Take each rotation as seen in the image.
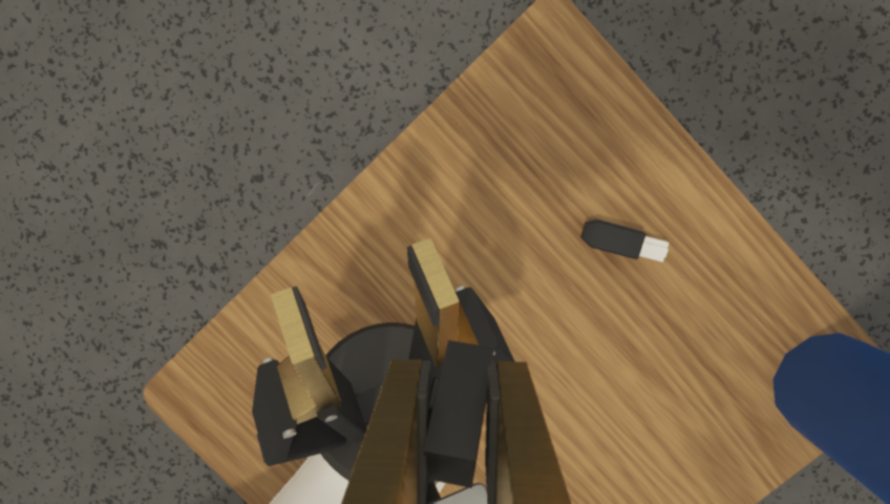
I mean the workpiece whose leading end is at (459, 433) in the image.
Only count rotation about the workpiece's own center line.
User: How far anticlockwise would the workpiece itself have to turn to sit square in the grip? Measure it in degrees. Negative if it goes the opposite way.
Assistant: 9
